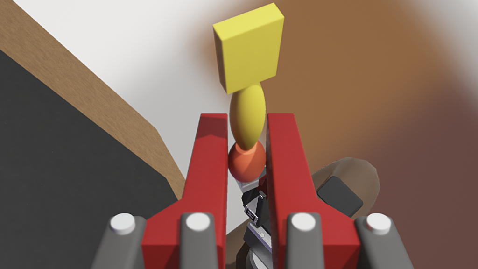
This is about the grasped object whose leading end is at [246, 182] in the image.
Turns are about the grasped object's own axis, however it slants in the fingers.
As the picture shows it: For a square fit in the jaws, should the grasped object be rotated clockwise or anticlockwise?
clockwise
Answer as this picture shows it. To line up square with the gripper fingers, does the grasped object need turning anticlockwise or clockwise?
clockwise
